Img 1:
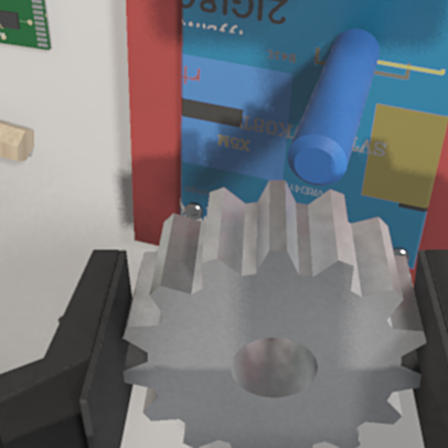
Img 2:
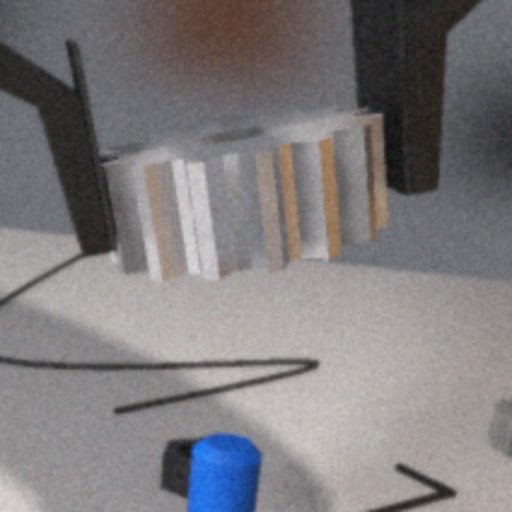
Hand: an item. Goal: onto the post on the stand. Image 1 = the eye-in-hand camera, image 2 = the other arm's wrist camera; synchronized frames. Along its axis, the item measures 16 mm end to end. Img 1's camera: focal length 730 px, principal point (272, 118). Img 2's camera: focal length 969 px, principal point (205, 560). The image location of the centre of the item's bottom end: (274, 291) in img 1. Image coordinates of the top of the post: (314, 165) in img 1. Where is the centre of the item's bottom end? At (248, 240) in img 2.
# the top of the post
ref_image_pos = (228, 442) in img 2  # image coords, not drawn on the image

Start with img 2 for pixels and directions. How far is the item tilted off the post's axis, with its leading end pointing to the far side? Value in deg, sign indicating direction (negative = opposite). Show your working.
If it were straight, the item would be seen about 80° from end-on
It's seen about 77° from end-on
Its tail end leans 80 - 77 = 3° to the near side, so its leading end points to the far side
Final answer: 3
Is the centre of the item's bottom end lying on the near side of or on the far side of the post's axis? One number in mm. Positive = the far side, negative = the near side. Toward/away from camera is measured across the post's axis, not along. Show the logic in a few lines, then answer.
Img 2: leading end at (248, 240), post at (228, 442)
Img 1: leading end at (274, 291), post at (314, 165)
Let g be the gap along the axis, d the offset away from img 2's camera, and s the offset to the right in img 2
s ≈ -0.6 mm
In img 2 it looks 33.8 mm out along the axis: 0.93 g + 0.36 d = 33.8
In img 1 it looks 22.6 mm out along the axis: 0.58 g + 0.82 d + 0.02 s = 22.6
Solving: g = 35.3 mm, d = 2.6 mm
Final answer: 2.6
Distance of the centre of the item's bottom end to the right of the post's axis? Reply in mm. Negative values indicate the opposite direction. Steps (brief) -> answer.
Leading end at (248, 240), post at (228, 442)
Gap along the axis ≈ 35.1 mm
Pushed straight on, it lands at (226, 436)
Its miss has a component of 3.3 px left
Scale that way ≈ 5.45 px/mm
Offset = 3.3 / 5.45 = 0.6 mm
Final answer: -0.6
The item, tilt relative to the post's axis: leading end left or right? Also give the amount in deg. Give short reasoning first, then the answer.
Leading end at (248, 240)
10 mm back along its center line: (240, 177)
If it were straight, that would be at (255, 176)
The difference has a component of 14.6 px left
At about 6.14 px/mm, that's 14.6 / 6.14 = 2.4 mm
Its tail end leans asin(2.4 / 10) = 14° that way, so its leading end points right
Final answer: 14° right
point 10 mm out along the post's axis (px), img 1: (305, 193)
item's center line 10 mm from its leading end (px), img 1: (274, 335)
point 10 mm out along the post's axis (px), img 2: (234, 389)
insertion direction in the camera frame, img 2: [-0.09, 0.88, 0.47]
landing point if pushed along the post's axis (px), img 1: (314, 177)
